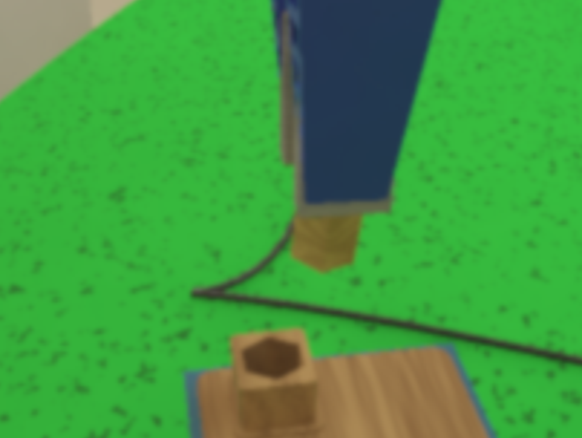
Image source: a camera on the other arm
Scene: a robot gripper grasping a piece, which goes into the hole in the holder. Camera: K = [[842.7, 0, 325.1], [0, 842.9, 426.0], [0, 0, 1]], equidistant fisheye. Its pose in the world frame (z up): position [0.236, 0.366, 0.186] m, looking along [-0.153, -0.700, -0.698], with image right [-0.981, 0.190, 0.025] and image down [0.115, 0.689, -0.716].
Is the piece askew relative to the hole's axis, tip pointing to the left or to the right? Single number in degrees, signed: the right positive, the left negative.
-5
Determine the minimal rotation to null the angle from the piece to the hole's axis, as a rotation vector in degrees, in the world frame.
[14, 2, 0]
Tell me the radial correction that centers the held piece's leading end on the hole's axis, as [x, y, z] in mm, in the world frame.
[12.1, 0.5, 0.0]
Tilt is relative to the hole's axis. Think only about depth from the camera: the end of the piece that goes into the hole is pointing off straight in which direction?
Away from the camera
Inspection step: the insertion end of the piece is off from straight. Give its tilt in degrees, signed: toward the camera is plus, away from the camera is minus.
-14°
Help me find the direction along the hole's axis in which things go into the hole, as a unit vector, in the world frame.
[0.00, 0.00, -1.00]
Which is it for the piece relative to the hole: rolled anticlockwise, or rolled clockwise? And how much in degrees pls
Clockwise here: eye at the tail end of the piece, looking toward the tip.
13° clockwise
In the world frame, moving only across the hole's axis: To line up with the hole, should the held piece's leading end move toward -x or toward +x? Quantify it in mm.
12.1 mm +x
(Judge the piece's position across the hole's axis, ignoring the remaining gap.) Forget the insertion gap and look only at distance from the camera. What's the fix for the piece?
Move it toward the camera.
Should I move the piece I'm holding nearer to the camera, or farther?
I should move it nearer.
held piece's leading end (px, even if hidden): (322, 248)
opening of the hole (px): (272, 357)
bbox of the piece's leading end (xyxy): [293, 226, 351, 271]
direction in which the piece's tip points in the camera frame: [-0.11, 0.53, 0.84]
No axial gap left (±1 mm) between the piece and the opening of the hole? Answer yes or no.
no
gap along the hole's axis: 30.4 mm
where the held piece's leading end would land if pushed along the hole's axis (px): (320, 351)
